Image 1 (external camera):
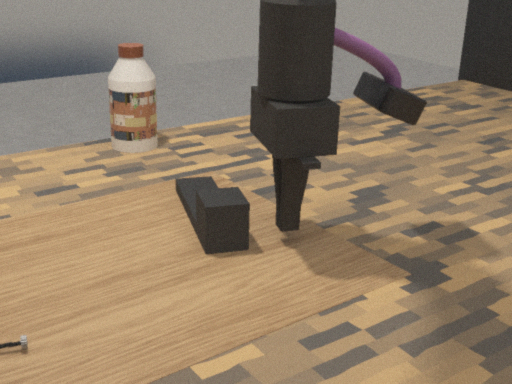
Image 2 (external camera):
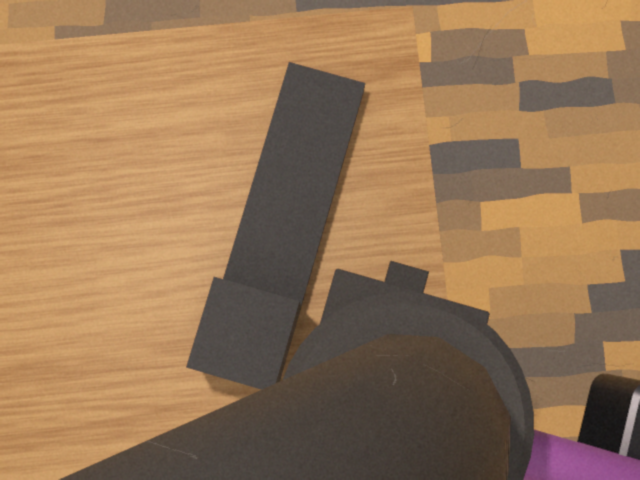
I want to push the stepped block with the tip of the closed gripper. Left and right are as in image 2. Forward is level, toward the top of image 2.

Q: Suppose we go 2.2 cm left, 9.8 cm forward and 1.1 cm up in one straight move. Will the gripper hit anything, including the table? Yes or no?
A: No
